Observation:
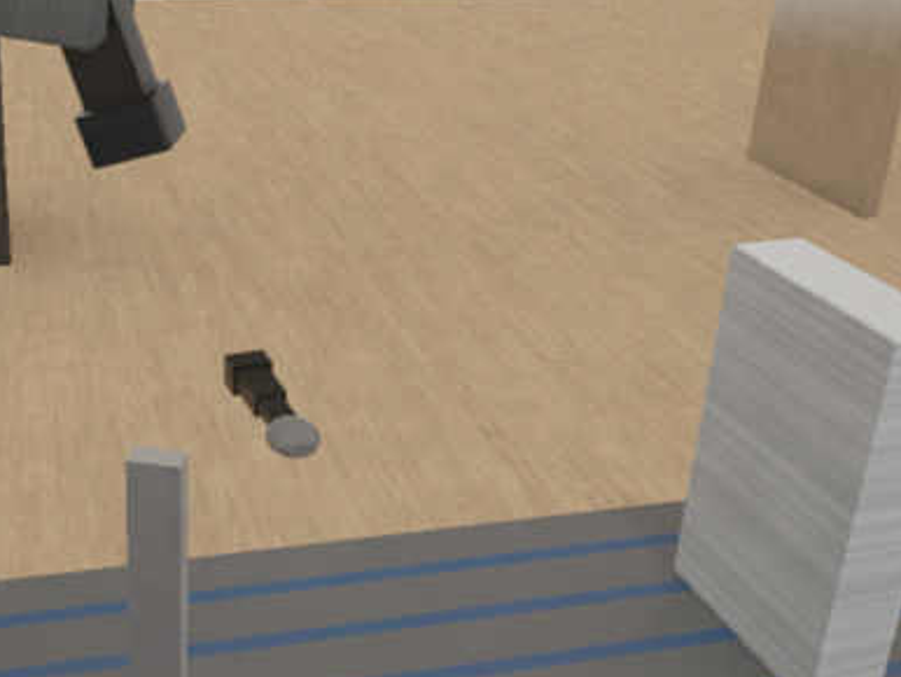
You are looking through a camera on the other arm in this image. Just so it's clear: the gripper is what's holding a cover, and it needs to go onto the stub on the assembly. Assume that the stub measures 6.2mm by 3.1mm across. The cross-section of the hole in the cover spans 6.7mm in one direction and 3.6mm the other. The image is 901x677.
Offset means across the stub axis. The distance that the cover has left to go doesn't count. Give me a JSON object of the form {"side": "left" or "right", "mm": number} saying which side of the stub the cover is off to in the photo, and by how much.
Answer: {"side": "left", "mm": 1.7}
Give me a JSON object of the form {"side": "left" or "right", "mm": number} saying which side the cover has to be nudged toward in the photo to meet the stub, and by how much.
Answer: {"side": "right", "mm": 1.7}
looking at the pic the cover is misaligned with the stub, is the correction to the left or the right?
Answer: to the right
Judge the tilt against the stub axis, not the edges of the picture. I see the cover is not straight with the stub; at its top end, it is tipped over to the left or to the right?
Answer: It is tipped to the left.
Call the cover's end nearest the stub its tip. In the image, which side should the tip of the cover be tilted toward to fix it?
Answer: Left
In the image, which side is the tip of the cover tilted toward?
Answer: Right
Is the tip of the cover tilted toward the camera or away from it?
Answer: toward
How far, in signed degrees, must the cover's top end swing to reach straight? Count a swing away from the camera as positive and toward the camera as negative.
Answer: -4°
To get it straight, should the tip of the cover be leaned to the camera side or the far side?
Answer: Lean it 4° to the far side.
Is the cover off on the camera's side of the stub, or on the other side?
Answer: the other side
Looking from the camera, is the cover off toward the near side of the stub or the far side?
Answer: Far side
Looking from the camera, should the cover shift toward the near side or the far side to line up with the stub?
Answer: Near side
